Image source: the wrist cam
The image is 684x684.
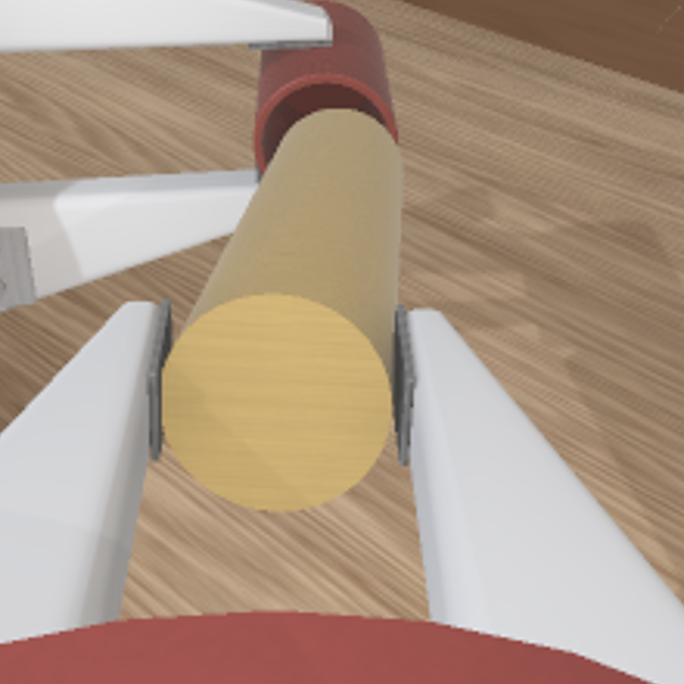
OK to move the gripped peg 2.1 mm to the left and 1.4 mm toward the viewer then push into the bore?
No. Tilt the gripped peg's back end 4° to the right and 10° away from the viewer, pivoting on its tip. Then make that move, and slide it straight in.
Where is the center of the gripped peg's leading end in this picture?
(338, 172)
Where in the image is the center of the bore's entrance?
(326, 145)
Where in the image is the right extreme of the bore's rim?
(390, 142)
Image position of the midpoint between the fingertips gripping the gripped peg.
(283, 342)
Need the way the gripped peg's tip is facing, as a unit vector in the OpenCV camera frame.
[0.00, -0.32, 0.95]
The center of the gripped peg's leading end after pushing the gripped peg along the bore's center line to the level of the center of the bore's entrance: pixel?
(337, 151)
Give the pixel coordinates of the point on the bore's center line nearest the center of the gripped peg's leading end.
(327, 166)
